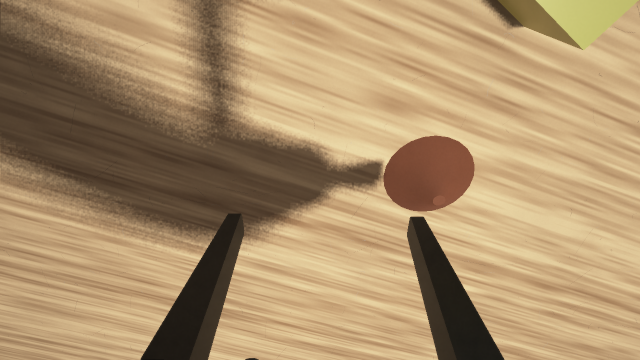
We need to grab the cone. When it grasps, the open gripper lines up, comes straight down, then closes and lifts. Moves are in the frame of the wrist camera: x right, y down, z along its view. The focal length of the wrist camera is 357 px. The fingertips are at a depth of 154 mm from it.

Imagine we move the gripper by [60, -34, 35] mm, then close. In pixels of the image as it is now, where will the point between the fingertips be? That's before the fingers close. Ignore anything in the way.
[438, 151]

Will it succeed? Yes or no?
No

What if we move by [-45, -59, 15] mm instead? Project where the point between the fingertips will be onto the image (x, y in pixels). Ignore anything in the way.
[228, 94]

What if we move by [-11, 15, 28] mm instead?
[303, 246]
